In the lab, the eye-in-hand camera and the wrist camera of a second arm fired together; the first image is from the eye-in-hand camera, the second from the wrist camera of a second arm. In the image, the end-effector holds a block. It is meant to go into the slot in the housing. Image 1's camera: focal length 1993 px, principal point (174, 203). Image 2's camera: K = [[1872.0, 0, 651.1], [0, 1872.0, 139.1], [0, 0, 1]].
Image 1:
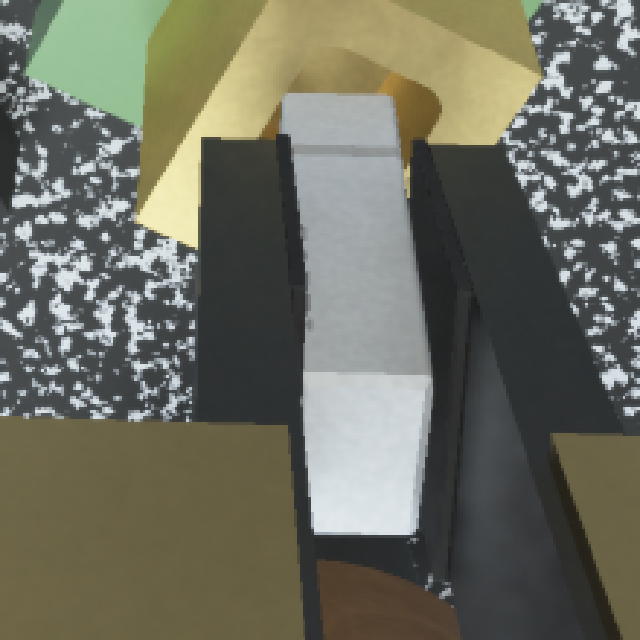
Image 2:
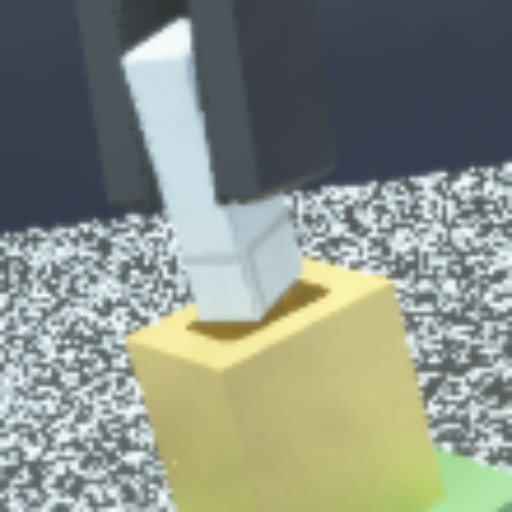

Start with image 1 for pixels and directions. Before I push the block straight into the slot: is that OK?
Not yet. Turn the block 26° clockwise, as seen from its back end. Then slide it straight in.
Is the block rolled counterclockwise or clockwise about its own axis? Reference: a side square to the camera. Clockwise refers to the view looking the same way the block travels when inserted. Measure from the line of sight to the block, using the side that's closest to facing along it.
clockwise
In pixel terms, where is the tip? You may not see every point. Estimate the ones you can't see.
(332, 163)
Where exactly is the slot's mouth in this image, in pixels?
(333, 150)
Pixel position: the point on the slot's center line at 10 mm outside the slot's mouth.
(339, 215)
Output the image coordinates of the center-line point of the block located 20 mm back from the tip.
(345, 309)
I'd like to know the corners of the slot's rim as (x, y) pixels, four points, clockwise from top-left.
(321, 36), (452, 100), (345, 257), (218, 199)
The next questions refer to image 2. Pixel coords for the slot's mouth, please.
(259, 308)
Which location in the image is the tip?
(254, 298)
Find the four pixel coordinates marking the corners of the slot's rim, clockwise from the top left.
(179, 328), (284, 275), (338, 289), (231, 344)
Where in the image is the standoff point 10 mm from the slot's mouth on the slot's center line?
(240, 240)
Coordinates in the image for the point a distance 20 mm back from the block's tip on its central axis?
(214, 160)
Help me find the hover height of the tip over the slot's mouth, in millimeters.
1.6
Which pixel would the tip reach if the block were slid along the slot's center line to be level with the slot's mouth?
(257, 309)
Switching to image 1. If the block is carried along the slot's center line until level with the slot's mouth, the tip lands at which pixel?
(331, 153)
